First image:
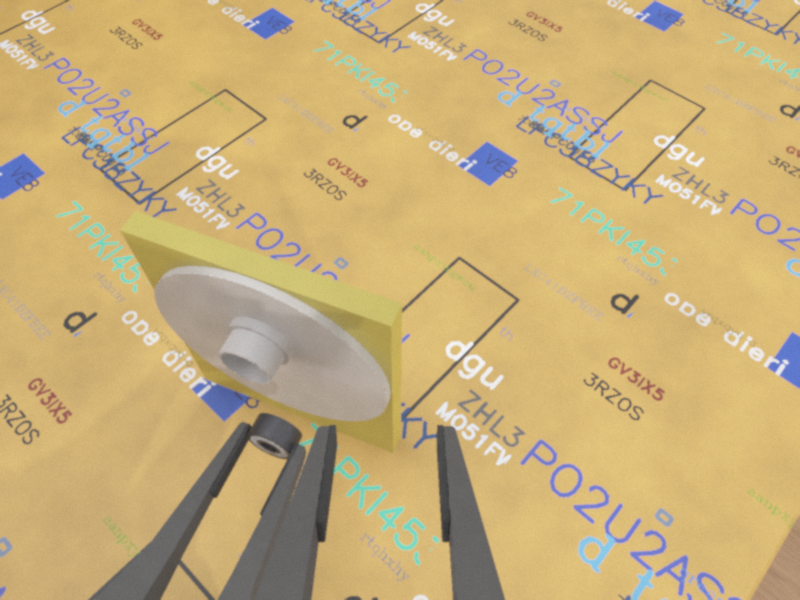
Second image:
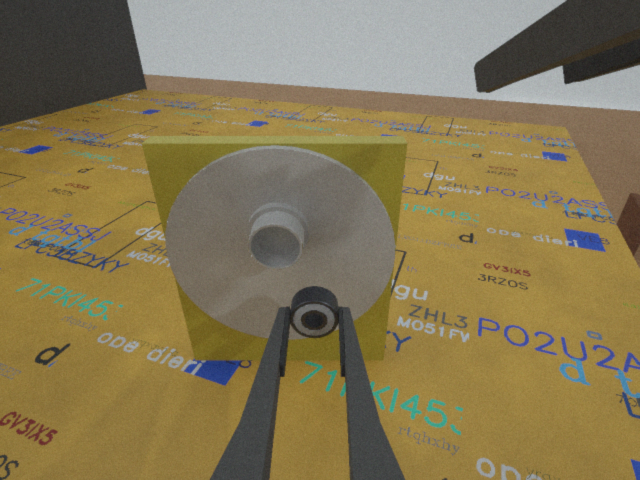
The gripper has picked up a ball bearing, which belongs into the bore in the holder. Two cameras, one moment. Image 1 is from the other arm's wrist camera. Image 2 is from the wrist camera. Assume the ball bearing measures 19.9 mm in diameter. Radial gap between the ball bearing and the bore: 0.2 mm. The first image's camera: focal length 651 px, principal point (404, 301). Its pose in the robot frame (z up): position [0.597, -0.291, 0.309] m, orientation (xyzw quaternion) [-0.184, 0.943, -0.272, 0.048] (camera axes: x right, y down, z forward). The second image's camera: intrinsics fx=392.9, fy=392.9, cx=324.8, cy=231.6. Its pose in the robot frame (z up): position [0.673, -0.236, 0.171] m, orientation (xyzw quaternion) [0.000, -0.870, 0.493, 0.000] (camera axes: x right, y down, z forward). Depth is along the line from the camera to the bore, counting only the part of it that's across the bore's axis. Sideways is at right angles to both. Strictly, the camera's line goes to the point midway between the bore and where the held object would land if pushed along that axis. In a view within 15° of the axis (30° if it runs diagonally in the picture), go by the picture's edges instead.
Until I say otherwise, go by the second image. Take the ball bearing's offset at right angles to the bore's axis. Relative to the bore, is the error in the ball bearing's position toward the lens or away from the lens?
Away from the lens
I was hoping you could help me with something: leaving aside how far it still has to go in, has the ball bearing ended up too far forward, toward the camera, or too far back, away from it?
back
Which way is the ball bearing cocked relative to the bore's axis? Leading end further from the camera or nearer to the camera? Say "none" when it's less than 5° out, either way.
none
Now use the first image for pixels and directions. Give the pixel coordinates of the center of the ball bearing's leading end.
(280, 426)
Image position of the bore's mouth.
(244, 368)
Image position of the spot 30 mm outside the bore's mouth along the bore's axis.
(203, 437)
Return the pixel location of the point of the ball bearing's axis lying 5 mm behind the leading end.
(274, 436)
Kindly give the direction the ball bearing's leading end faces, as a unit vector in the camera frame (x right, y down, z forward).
[0.37, -0.76, 0.53]
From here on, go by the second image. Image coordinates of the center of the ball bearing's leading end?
(314, 305)
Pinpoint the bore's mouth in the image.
(275, 247)
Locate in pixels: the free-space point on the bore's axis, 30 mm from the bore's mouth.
(265, 295)
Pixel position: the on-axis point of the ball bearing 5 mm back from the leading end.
(314, 312)
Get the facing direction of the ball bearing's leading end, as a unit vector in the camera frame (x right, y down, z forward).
[0.00, -0.48, 0.88]
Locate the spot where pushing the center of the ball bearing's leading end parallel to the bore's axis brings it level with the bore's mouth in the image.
(315, 291)
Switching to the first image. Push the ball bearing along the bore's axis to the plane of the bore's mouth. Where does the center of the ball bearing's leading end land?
(290, 407)
